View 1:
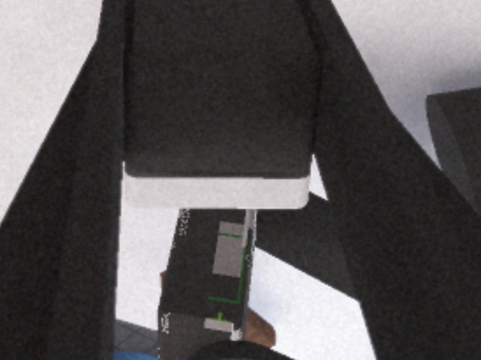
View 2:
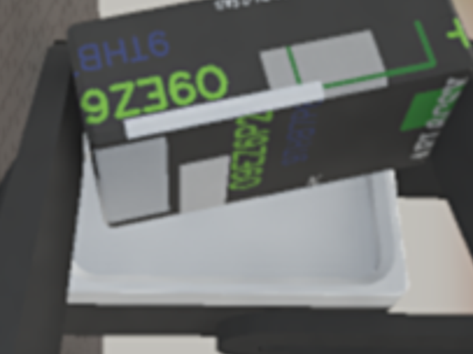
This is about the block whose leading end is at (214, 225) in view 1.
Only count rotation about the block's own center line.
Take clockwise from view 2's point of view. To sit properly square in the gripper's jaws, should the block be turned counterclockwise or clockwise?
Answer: clockwise
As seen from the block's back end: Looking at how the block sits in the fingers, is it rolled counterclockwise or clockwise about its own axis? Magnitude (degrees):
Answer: 12° counterclockwise
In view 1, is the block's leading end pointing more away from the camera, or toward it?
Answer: toward
